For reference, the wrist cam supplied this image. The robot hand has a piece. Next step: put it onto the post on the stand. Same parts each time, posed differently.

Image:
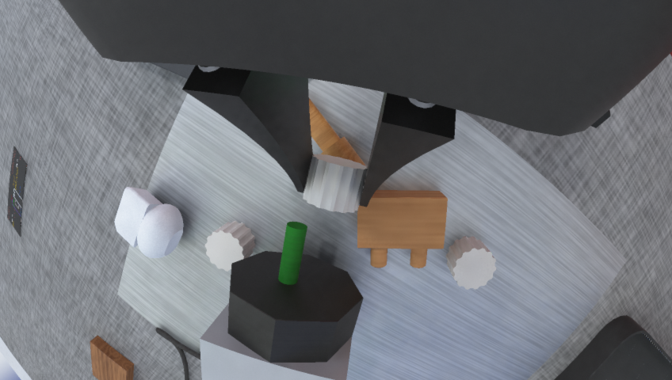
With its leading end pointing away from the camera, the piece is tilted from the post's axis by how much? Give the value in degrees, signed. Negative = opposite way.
1

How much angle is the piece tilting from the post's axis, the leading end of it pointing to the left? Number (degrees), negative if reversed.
2

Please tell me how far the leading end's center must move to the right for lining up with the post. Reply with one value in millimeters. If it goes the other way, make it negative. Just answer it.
-12

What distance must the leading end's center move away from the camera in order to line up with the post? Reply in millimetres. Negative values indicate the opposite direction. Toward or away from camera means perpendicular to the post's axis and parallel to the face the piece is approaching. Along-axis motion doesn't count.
-5

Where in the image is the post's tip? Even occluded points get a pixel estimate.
[297, 225]

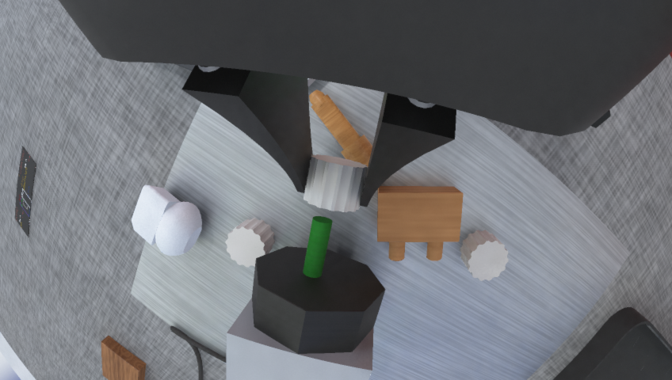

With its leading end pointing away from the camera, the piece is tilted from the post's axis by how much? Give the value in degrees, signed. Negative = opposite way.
0

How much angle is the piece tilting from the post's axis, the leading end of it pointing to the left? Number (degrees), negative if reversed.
0

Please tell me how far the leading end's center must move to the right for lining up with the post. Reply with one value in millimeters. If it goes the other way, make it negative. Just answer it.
-2

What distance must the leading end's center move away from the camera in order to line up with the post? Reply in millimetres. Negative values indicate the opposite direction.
1

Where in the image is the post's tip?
[322, 219]

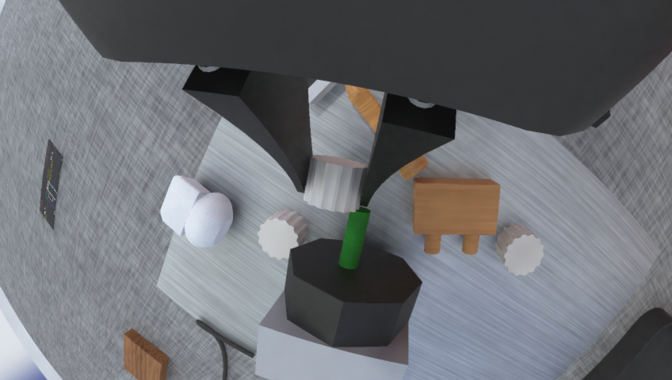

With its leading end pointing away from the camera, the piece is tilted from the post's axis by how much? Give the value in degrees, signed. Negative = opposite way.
0

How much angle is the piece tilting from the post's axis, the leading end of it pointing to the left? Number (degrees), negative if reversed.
0

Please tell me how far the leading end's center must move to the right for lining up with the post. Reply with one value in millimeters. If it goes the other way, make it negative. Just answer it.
13

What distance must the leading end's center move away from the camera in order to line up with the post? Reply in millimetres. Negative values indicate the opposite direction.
0

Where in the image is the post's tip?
[360, 209]
